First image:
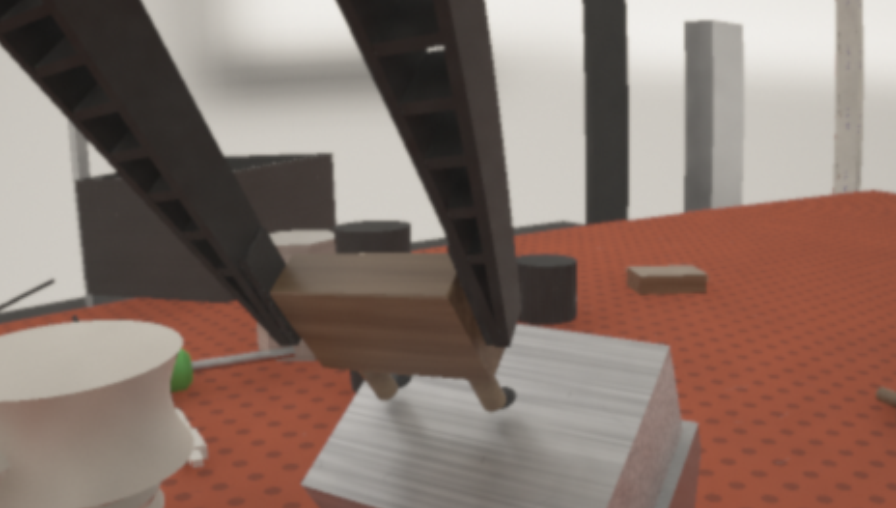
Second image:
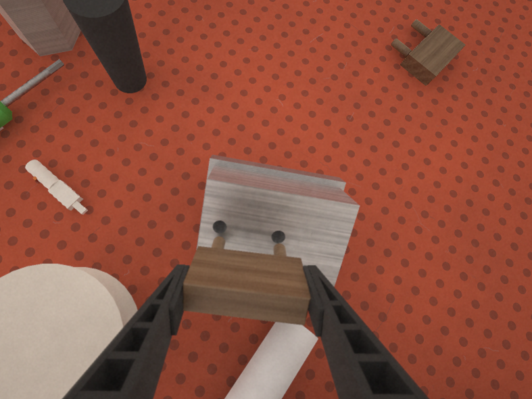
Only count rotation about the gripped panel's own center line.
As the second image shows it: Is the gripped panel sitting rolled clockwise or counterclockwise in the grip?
clockwise
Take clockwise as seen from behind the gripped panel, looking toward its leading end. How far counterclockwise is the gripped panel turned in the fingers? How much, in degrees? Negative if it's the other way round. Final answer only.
-6
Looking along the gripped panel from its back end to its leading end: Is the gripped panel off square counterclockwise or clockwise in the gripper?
clockwise
